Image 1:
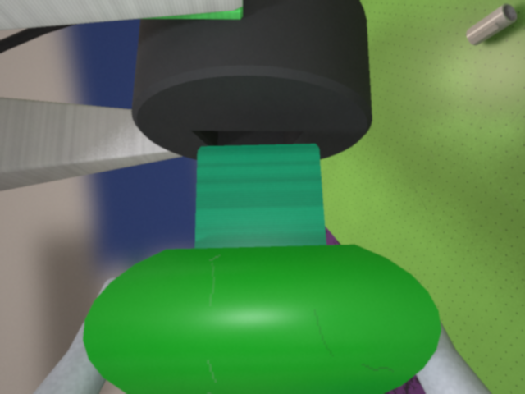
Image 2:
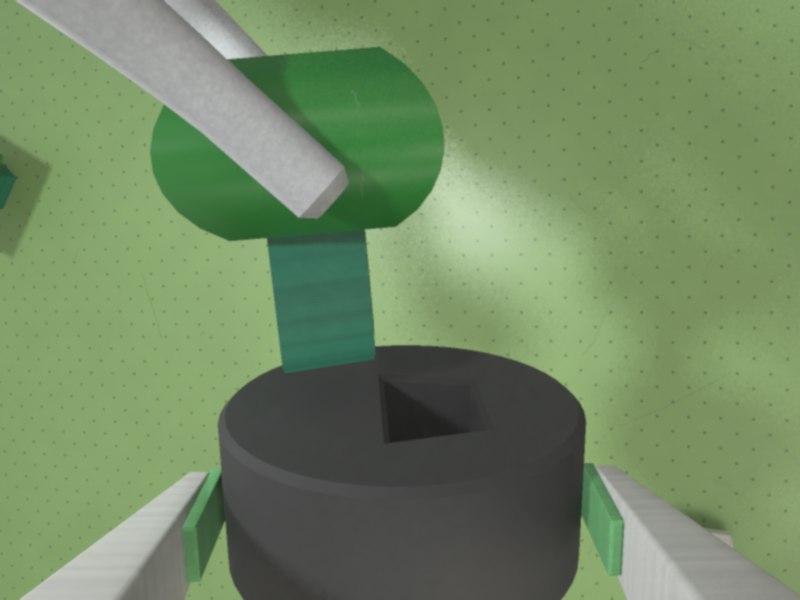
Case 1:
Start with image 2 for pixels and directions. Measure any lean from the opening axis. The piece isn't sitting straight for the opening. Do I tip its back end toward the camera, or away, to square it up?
Toward
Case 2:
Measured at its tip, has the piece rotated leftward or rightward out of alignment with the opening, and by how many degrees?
Rightward, 3.8°
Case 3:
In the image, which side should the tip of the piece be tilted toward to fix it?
Left
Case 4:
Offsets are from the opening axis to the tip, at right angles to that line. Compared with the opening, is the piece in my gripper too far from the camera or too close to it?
It's too far from the camera.
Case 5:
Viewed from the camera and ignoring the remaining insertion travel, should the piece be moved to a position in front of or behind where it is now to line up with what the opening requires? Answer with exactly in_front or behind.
in_front
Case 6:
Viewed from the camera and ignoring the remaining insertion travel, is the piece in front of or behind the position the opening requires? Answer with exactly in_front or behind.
behind
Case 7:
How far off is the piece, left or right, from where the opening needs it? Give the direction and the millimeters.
17.3 mm left
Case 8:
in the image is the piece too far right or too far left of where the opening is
too far left
